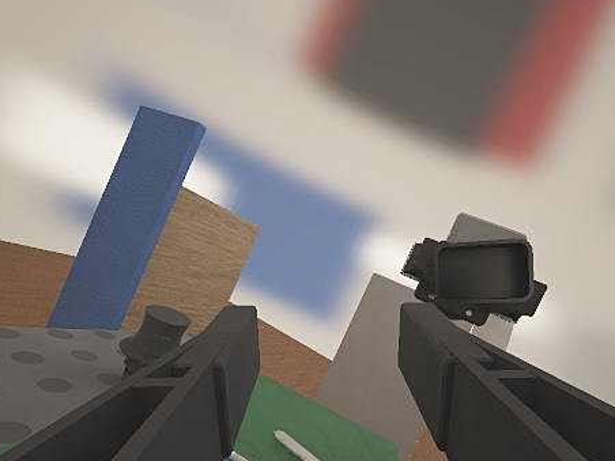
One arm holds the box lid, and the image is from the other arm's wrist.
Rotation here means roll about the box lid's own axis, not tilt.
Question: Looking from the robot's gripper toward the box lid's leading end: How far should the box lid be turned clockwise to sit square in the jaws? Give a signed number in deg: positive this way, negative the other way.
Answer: -27
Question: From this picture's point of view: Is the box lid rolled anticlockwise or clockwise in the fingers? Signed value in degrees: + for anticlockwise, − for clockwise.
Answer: 27
